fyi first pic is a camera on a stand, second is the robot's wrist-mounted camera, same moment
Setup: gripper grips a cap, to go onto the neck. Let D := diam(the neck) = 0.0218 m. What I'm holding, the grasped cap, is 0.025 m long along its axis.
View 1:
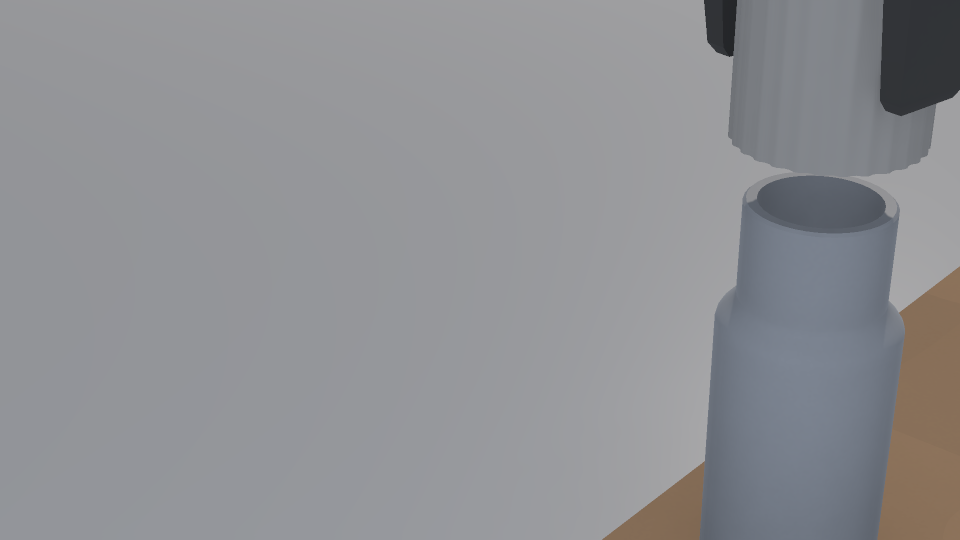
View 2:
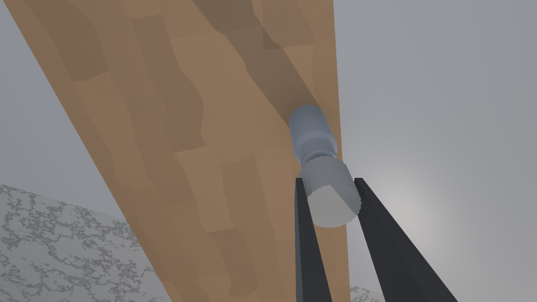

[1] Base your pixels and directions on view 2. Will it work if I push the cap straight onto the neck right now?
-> Yes. It's lined up and straight, so slide it straight on.
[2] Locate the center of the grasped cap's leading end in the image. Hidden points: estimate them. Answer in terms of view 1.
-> (828, 137)
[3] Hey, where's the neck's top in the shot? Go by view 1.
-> (820, 201)
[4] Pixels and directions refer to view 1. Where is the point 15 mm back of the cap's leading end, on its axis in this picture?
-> (838, 33)
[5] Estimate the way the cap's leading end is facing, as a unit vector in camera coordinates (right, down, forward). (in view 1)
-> [0.01, 0.89, 0.45]
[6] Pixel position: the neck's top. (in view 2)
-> (320, 167)
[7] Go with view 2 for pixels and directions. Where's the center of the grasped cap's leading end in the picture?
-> (323, 176)
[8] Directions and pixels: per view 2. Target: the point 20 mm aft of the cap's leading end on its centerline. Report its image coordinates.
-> (330, 200)
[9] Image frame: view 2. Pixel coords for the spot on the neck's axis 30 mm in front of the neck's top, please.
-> (330, 200)
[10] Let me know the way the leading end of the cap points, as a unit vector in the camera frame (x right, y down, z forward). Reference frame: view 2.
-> [0.00, -0.51, 0.86]
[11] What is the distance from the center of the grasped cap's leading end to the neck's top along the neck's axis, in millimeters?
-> 9.6 mm
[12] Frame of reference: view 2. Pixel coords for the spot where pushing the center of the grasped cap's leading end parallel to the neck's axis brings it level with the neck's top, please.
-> (320, 167)
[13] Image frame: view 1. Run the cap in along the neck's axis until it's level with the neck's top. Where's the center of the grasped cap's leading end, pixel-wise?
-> (821, 200)
